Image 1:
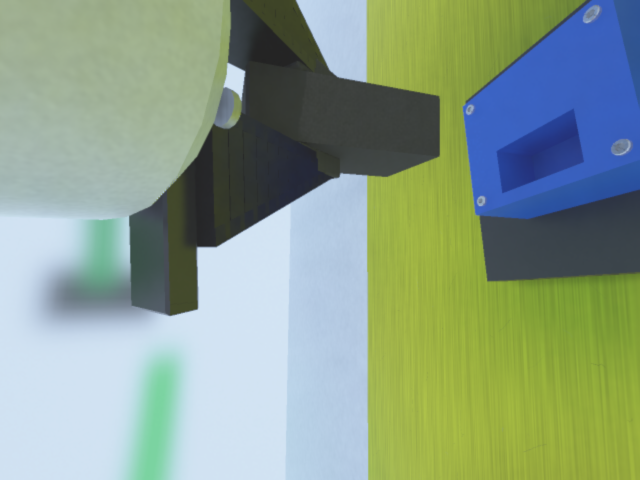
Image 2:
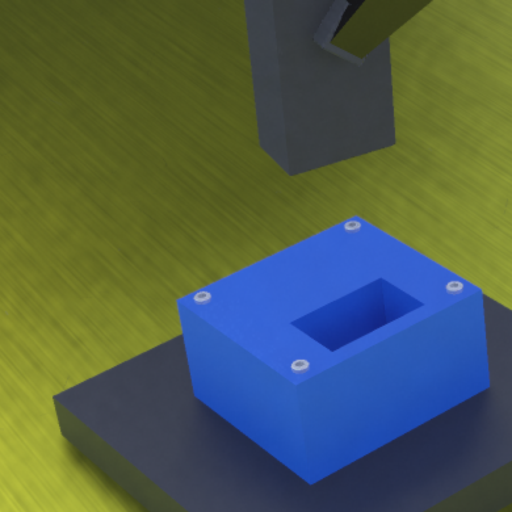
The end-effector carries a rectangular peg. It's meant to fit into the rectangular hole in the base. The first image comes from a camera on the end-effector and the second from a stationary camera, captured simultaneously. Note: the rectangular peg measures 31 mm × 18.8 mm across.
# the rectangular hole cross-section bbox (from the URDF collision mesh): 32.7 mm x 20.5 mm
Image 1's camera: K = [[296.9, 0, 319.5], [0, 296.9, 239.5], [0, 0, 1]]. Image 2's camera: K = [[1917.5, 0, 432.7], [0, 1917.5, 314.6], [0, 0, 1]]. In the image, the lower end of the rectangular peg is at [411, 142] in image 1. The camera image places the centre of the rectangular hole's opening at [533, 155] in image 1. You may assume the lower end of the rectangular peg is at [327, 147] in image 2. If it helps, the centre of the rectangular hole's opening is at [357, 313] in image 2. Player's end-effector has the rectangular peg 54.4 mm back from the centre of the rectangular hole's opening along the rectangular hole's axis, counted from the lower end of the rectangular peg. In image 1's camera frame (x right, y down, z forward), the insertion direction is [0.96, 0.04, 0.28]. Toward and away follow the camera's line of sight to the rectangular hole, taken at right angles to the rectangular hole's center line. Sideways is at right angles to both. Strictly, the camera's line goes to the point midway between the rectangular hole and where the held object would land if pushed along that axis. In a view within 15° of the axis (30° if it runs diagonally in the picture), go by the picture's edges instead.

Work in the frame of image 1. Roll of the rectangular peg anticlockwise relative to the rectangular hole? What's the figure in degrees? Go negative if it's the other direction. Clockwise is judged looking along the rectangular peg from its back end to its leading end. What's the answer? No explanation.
-10
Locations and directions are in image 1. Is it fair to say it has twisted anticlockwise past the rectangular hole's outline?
No
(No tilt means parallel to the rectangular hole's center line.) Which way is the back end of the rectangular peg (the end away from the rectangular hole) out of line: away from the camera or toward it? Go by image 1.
Toward it
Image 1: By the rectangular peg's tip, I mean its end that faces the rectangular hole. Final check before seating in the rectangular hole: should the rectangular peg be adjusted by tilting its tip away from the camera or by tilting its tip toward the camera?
It should be adjusted by tilting its tip 2° toward the camera.
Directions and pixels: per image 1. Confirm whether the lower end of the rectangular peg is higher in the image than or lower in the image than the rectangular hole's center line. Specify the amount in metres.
0.002 m lower
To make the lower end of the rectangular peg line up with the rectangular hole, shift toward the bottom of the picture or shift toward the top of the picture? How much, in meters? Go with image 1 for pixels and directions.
0.002 m up
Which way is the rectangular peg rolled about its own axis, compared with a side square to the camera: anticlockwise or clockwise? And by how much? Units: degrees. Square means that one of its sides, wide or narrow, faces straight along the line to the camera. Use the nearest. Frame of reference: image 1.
21 degrees anticlockwise
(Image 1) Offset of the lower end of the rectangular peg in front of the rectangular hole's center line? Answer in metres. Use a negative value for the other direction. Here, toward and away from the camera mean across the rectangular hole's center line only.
-0.002
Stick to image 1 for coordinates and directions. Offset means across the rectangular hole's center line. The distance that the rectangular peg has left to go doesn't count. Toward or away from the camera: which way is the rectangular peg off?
Away from the camera
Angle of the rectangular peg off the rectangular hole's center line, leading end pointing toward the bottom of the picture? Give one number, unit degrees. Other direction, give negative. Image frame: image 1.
-1
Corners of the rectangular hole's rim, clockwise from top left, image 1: [496, 151], [573, 108], [584, 162], [502, 193]
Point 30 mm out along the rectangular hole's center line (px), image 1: [473, 146]
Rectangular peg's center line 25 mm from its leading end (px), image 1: [347, 134]
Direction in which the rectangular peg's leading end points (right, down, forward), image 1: [0.95, 0.00, 0.31]
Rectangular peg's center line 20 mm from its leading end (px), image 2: [322, 79]
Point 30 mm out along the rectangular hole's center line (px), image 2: [345, 222]
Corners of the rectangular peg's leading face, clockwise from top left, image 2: [264, 149], [362, 120], [391, 146], [291, 176]
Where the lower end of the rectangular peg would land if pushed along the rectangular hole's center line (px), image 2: [349, 318]
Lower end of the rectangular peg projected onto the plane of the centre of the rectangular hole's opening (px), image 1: [527, 159]
